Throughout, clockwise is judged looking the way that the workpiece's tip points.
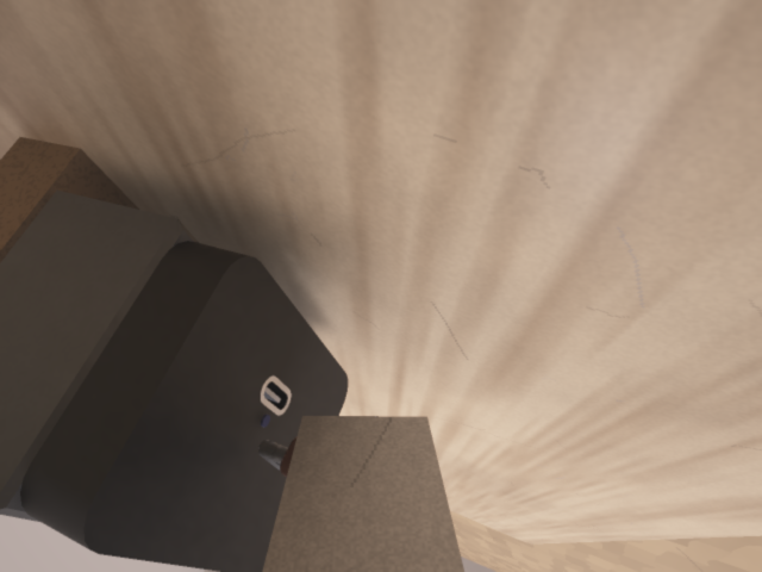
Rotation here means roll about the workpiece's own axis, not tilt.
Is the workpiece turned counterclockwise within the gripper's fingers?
Yes
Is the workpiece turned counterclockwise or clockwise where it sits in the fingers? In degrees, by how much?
Counterclockwise, 19 degrees
